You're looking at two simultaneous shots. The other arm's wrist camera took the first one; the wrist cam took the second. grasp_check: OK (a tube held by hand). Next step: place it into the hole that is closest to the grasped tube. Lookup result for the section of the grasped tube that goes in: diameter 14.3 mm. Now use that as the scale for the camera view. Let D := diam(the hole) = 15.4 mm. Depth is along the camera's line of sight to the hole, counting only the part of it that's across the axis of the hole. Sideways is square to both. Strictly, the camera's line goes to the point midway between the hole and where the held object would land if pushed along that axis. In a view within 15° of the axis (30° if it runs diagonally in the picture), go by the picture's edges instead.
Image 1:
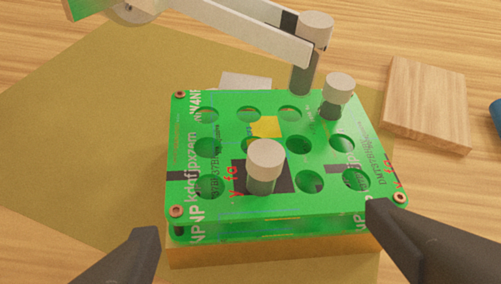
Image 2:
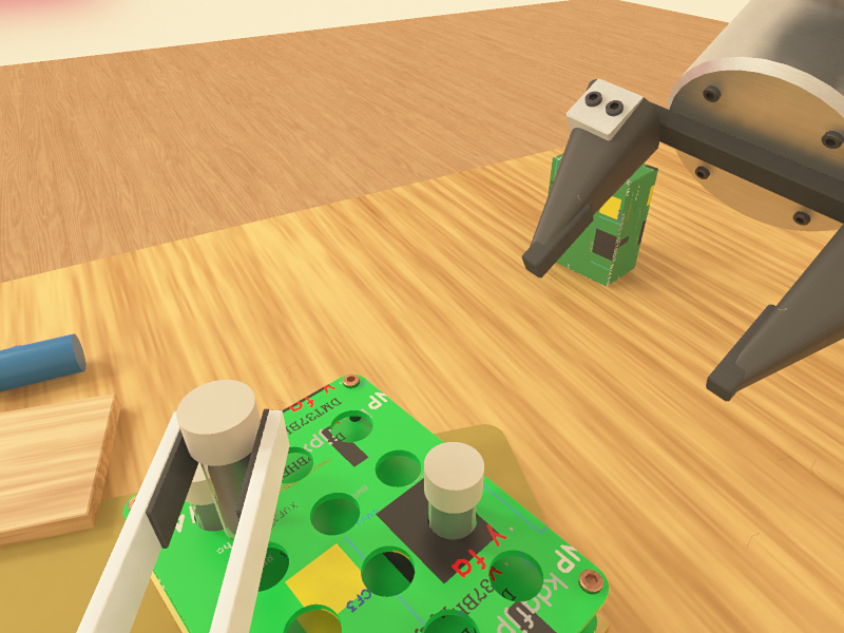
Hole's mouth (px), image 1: (289, 113)
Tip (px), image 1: (298, 90)
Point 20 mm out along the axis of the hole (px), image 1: (296, 87)
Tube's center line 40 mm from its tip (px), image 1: (314, 26)
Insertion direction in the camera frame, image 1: [-0.09, 0.67, 0.74]
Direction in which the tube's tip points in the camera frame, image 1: [-0.09, 0.67, 0.74]
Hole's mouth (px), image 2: (261, 565)
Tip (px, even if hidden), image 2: (251, 520)
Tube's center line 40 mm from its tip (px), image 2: (219, 417)
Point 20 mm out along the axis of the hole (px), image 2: (249, 524)
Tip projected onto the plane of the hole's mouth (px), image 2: (263, 559)
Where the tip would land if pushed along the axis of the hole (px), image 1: (292, 114)

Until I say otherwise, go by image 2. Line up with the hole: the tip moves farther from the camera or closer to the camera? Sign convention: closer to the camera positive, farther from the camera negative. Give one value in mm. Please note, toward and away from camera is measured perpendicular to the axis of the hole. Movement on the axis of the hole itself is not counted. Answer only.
2

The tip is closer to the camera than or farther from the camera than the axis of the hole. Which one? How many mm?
Farther, 2 mm

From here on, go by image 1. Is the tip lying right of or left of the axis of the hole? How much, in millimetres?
Right, 2 mm

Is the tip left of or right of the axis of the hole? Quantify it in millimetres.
Right, 2 mm
